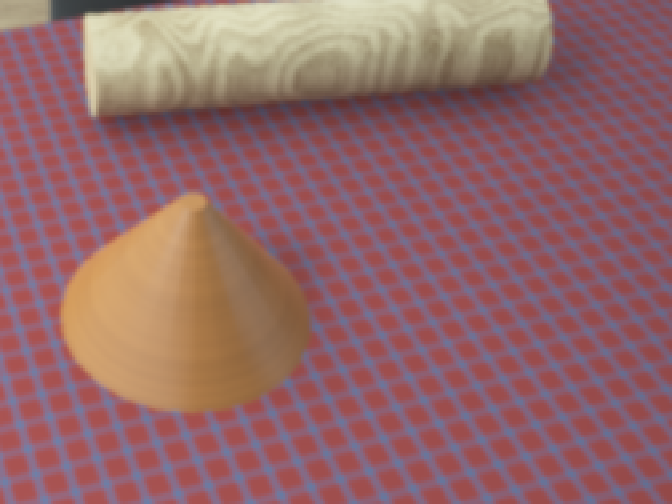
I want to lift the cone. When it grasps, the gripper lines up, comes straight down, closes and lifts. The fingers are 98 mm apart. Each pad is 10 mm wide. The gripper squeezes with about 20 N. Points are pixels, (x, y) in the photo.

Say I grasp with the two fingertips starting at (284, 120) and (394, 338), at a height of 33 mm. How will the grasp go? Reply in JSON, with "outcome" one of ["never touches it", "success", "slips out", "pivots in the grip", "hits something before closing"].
{"outcome": "never touches it"}
